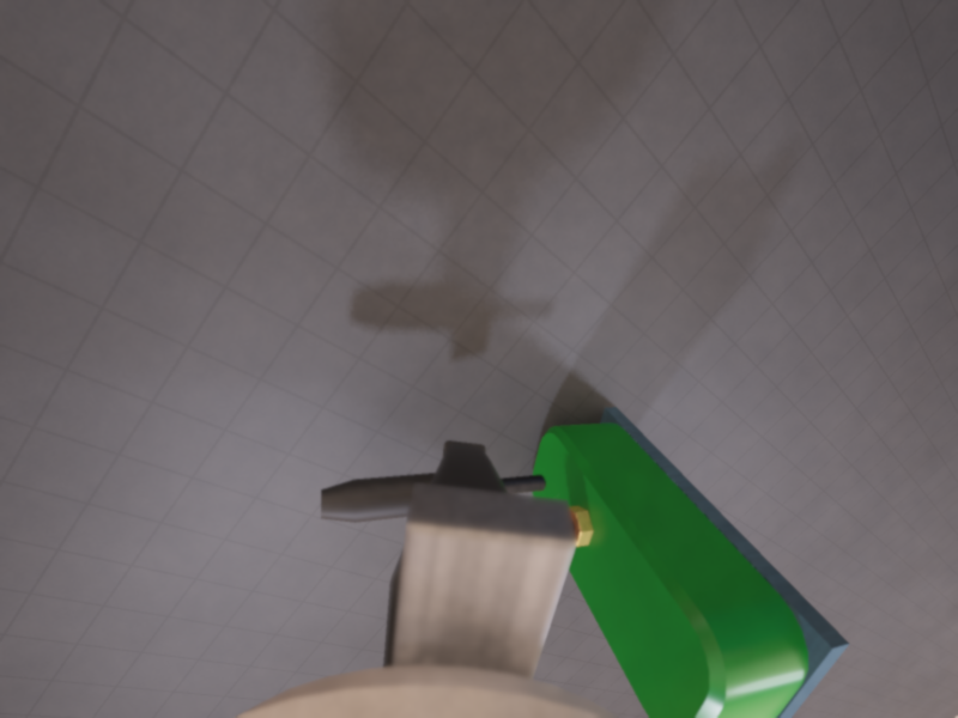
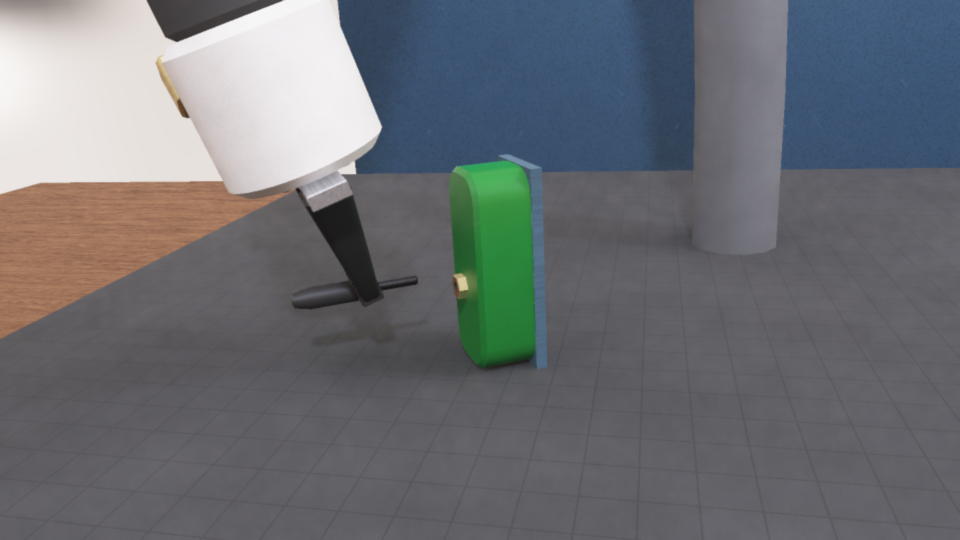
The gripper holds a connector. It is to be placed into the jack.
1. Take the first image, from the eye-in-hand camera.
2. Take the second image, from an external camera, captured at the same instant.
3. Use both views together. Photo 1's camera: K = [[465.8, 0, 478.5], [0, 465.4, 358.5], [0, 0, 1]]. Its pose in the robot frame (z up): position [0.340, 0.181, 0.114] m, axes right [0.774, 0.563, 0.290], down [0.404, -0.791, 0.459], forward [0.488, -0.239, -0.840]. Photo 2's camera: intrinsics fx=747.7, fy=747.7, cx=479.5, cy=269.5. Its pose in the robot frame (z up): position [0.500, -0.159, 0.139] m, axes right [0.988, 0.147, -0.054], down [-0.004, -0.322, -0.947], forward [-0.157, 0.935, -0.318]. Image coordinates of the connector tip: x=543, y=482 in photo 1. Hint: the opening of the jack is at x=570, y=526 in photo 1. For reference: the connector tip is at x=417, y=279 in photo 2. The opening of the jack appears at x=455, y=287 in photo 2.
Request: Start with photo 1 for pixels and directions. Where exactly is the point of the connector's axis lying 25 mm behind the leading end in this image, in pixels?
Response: x=447, y=491
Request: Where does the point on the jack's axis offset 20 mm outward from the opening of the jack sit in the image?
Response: x=503, y=535
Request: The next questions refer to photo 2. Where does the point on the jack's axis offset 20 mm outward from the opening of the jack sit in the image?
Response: x=408, y=294
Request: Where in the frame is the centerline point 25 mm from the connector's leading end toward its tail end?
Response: x=359, y=289
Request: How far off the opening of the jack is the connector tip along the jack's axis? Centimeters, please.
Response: 1.21 cm
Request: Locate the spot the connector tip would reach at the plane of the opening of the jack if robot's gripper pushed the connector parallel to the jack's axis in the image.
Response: x=444, y=275
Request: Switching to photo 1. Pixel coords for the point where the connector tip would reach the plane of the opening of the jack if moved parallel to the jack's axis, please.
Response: x=585, y=478
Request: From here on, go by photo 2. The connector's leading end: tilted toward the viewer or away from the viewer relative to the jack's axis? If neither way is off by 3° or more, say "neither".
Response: neither
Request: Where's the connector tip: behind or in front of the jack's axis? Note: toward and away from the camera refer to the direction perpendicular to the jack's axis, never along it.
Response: Behind
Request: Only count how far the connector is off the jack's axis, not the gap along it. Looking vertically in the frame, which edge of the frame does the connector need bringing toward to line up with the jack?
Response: The bottom edge
